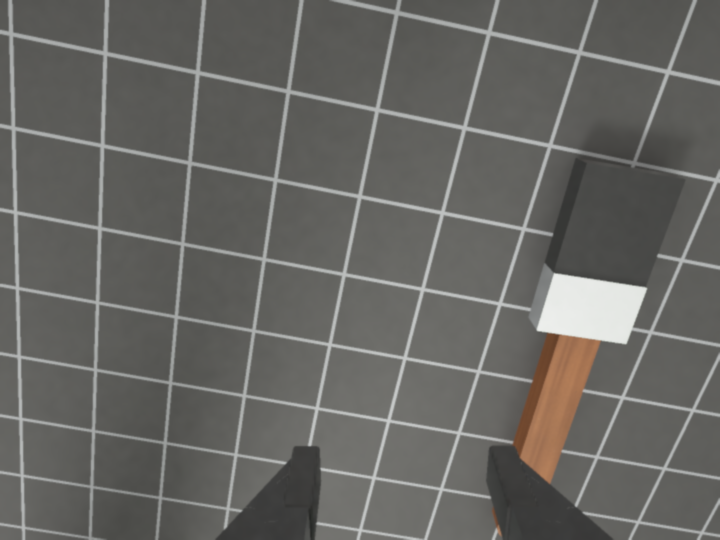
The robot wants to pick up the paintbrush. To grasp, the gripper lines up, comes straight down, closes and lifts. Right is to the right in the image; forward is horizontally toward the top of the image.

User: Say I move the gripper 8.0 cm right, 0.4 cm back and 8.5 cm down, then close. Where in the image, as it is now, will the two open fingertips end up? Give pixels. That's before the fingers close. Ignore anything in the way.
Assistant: (519, 340) and (630, 339)

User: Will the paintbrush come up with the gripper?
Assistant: Yes.
